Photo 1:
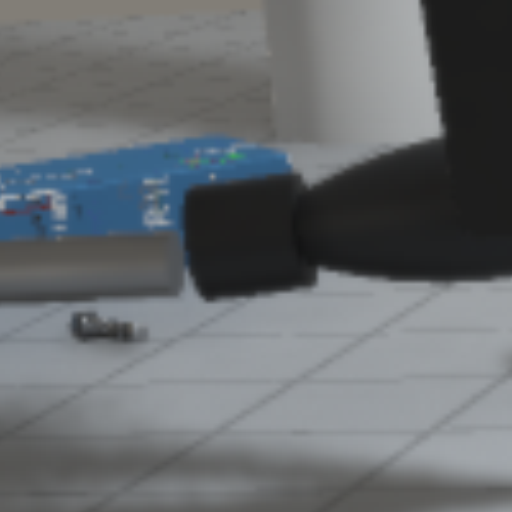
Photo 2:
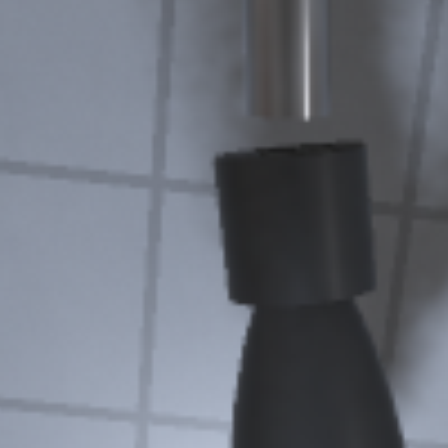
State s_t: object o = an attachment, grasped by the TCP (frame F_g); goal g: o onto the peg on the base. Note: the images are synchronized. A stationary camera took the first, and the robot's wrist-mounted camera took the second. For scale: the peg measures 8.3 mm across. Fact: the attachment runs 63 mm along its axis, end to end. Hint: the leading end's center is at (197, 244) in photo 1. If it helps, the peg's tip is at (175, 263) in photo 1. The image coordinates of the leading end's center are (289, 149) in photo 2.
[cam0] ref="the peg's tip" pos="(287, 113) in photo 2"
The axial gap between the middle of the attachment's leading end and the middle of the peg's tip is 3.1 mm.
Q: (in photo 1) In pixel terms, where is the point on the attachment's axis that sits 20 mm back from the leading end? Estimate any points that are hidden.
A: (353, 222)

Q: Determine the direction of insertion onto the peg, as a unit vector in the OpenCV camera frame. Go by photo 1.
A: [-0.98, 0.05, 0.18]

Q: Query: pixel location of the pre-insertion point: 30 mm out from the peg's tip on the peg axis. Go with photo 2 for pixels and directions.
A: (292, 405)

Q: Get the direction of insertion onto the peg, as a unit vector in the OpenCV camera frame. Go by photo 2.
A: [0.00, -0.94, -0.33]

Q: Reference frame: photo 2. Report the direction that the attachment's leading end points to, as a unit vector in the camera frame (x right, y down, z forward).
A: [-0.08, -0.96, -0.26]

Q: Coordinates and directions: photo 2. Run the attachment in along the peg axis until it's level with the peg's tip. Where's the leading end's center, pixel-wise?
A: (289, 116)

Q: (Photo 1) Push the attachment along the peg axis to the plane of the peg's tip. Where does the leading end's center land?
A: (173, 245)

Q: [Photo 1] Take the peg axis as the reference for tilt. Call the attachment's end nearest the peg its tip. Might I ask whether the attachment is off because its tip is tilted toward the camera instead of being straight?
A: Yes

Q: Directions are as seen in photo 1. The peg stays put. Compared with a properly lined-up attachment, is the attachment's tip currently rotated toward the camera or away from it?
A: The tip is rotated 4° toward the camera.

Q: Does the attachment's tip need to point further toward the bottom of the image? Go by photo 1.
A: No

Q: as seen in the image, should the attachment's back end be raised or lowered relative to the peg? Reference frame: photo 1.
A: it should be lowered.

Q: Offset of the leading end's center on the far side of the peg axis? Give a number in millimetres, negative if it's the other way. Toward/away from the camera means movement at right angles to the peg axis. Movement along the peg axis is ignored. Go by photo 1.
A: -0.2

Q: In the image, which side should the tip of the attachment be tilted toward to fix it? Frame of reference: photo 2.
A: Right
